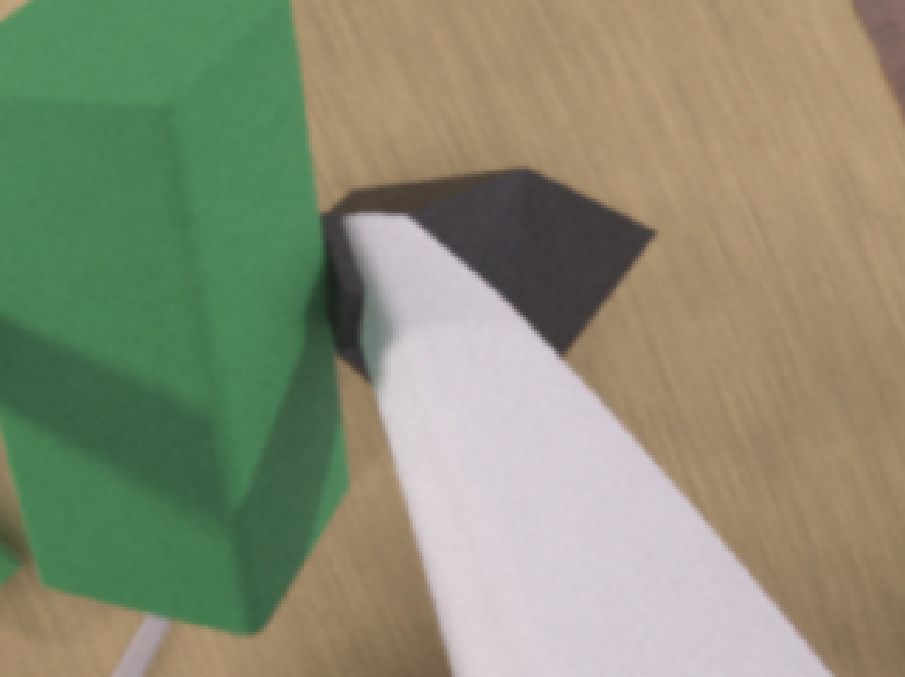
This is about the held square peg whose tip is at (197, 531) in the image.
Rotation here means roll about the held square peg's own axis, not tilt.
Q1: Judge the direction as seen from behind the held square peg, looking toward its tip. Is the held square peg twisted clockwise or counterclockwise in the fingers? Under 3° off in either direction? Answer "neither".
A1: clockwise
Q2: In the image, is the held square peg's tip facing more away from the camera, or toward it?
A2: away
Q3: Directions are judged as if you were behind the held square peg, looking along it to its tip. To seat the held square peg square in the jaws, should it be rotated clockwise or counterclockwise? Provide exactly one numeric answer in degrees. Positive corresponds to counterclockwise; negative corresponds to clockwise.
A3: 30.5
